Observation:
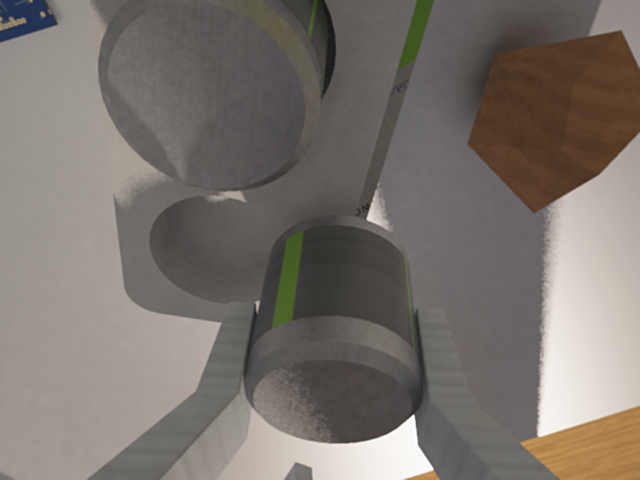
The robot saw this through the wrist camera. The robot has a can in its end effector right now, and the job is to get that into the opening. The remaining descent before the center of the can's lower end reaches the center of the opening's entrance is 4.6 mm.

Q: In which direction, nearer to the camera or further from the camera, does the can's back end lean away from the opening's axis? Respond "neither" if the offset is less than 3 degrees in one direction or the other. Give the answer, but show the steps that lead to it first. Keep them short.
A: Leading end at (338, 263)
30 mm back along its center line: (333, 380)
If it were straight, that would be at (335, 378)
The difference has a component of 2.0 px further from the camera
At about 3.32 px/mm, that's 2.0 / 3.32 = 0.6 mm
Its back end leans asin(0.6 / 30) = 1° that way, so its leading end points nearer to the camera
Final answer: neither
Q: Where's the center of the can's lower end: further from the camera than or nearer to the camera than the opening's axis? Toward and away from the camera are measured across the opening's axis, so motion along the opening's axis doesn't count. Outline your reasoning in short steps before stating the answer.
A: Leading end at (338, 263), opening at (222, 255)
Gap along the axis ≈ 4.6 mm
Pushed straight in, it lands at (338, 250)
Its miss has a component of 23.5 px nearer to the camera
Scale that way ≈ 3.15 px/mm
Offset = 23.5 / 3.15 = 7.5 mm
Final answer: nearer
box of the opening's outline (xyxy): [149, 195, 295, 304]
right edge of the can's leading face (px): (397, 273)
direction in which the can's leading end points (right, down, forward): [0.06, -0.66, 0.74]
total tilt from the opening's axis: 1 degree
